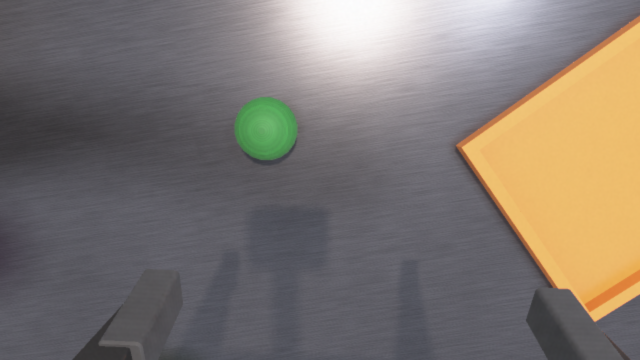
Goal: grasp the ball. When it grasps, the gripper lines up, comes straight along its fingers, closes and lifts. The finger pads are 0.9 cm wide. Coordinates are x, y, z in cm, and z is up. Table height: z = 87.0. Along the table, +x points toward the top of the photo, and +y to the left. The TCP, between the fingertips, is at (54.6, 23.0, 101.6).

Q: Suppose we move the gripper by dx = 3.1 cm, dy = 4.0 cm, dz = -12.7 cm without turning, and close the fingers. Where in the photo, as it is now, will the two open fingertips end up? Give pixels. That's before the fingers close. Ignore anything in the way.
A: (182, 133) and (349, 140)

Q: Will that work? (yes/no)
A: yes
